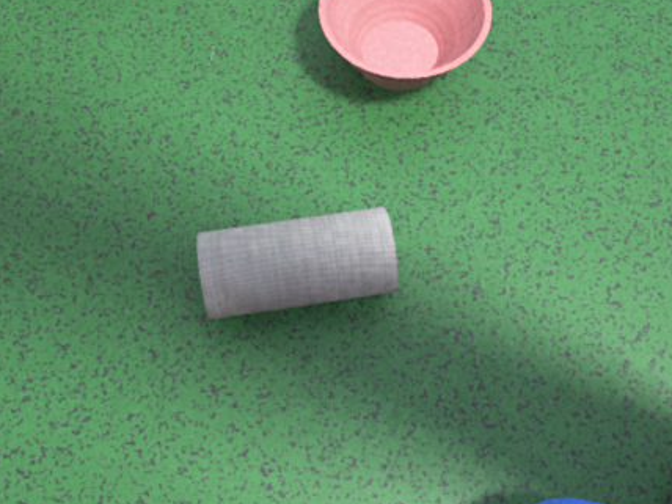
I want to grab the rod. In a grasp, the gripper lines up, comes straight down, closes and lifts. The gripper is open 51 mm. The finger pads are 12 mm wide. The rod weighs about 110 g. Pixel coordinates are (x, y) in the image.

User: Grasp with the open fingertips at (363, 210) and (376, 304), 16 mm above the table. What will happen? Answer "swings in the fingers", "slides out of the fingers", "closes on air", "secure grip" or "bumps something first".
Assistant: secure grip
